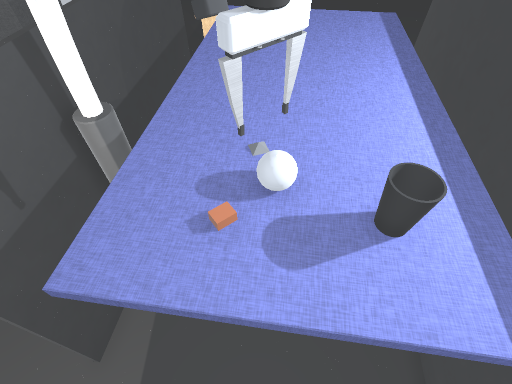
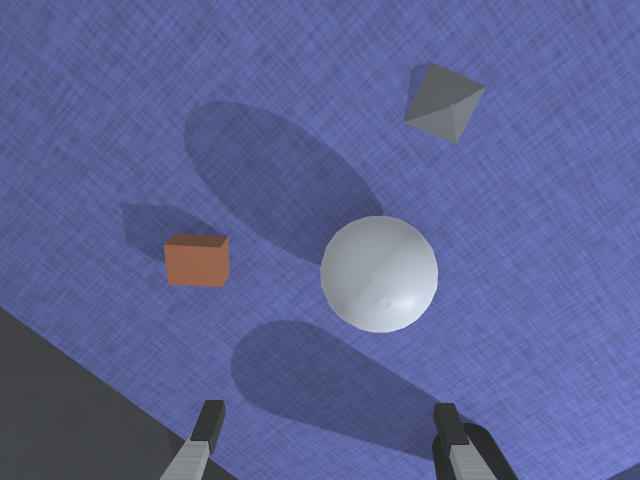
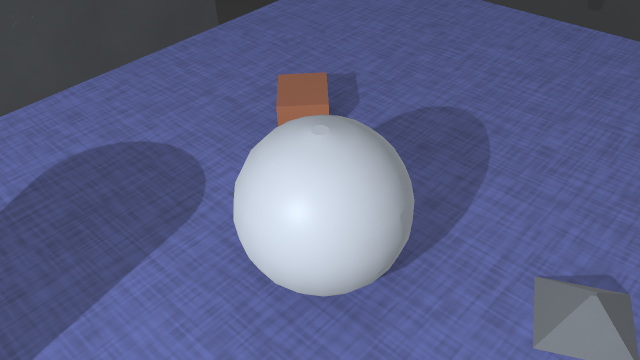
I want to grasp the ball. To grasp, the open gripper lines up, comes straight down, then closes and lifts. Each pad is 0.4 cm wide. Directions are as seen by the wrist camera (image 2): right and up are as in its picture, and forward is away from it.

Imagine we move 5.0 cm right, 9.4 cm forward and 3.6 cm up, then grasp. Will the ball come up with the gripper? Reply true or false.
false

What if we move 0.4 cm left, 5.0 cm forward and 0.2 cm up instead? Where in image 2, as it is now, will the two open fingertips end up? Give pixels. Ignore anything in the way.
(240, 359) and (394, 361)

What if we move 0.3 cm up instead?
(225, 397) and (433, 400)

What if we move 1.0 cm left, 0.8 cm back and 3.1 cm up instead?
(189, 325) and (409, 327)

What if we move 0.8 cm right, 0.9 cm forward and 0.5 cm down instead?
(252, 411) and (448, 414)

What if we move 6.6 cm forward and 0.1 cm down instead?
(255, 355) and (396, 356)

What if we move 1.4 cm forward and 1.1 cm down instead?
(233, 420) and (423, 423)

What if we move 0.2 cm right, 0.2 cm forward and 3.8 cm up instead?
(232, 300) and (437, 302)

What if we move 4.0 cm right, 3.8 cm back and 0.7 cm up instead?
(339, 442) and (627, 447)
